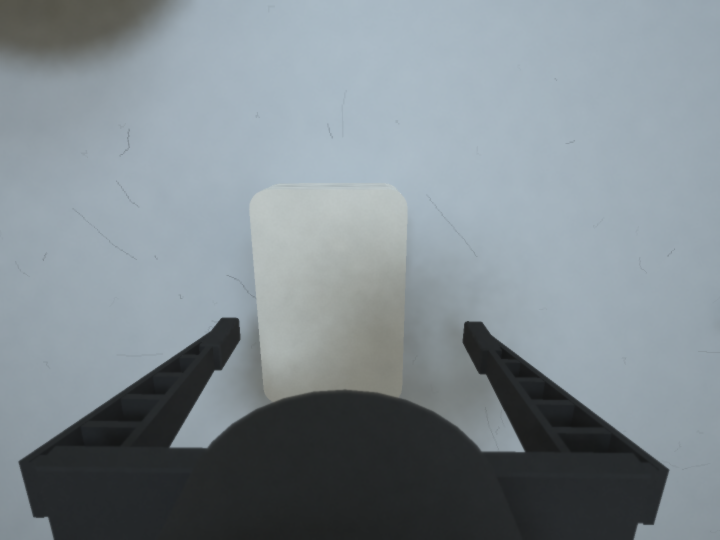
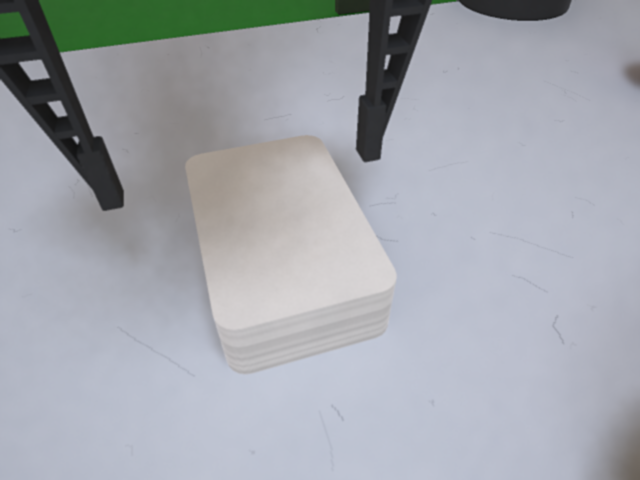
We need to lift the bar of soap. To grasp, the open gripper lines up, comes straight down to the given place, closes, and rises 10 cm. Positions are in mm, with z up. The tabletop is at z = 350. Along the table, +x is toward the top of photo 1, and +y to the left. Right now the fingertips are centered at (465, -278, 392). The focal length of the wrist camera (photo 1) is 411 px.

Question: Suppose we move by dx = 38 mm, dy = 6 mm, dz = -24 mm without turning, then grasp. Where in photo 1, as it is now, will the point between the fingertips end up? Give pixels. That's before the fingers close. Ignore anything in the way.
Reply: (336, 214)

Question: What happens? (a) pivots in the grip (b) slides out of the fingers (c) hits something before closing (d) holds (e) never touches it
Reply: d
